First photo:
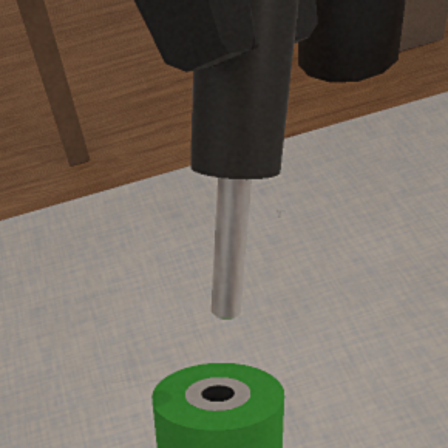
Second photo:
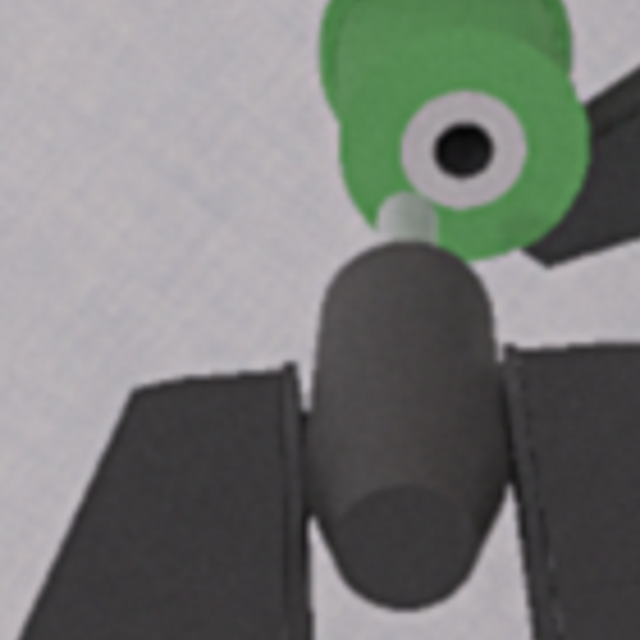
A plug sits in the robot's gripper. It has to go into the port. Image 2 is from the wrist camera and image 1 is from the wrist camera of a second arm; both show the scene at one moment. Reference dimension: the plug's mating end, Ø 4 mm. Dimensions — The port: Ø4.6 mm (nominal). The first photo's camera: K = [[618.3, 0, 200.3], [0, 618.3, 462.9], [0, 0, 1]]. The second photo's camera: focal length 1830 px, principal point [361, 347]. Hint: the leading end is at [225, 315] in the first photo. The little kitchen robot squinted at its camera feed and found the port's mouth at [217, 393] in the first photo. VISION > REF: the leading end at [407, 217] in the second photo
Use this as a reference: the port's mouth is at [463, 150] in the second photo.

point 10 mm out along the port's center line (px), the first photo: [215, 325]
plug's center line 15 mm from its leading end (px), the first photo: [233, 196]
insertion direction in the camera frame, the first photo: [0.04, 0.80, 0.60]
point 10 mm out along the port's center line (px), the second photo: [473, 206]
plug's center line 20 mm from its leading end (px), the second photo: [406, 336]
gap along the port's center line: 9 mm
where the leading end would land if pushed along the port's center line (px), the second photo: [401, 164]
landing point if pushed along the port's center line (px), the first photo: [226, 377]
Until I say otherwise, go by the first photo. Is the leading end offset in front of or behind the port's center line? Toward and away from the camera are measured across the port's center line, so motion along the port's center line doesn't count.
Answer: behind
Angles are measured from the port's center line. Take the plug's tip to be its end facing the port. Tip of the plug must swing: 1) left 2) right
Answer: 2
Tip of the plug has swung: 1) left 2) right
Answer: 1
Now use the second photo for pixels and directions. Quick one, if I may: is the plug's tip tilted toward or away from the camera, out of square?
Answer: Away
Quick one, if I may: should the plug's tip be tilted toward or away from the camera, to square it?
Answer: Toward
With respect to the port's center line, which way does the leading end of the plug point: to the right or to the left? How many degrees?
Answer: right, 2 degrees
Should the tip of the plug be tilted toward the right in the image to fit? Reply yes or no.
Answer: no
